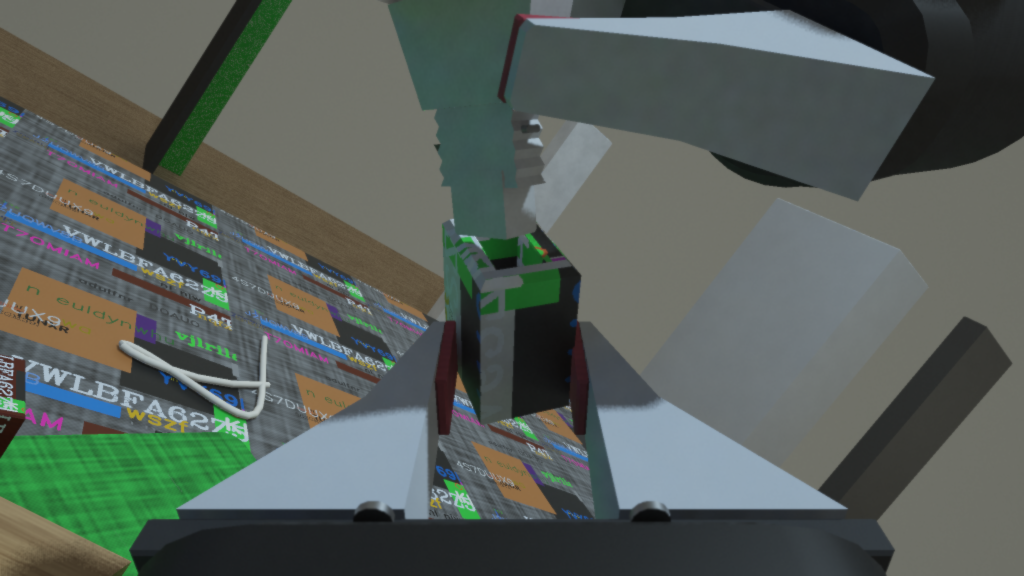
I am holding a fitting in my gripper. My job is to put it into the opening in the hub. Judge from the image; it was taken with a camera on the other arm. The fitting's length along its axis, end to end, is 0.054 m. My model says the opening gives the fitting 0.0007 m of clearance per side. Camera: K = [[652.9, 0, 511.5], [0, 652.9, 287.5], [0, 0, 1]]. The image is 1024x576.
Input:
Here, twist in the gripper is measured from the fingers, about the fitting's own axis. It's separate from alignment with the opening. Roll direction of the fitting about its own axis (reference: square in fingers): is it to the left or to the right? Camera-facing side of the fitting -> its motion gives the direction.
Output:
Right

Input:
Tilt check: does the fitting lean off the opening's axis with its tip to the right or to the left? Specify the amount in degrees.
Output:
Right, 5°

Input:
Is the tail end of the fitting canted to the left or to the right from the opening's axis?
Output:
Left

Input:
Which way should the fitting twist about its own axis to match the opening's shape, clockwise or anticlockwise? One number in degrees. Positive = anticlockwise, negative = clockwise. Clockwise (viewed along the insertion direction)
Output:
-28

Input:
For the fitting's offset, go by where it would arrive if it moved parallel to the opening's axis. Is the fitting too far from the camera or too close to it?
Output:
Too close to the camera, by 4 mm.

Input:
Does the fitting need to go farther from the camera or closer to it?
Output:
Farther from the camera, by 4 mm.

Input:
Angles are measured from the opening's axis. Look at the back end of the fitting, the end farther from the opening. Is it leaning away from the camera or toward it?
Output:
Away

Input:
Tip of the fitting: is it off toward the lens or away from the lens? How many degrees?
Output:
Toward the lens, 17°
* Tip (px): [495, 233]
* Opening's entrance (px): [508, 247]
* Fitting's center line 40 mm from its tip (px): [476, 2]
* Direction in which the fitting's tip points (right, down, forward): [0.07, 0.97, 0.25]
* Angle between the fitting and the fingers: 92°
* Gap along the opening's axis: 5 mm
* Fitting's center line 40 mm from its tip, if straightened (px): [498, 1]
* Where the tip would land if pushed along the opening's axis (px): [495, 257]
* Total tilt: 18°
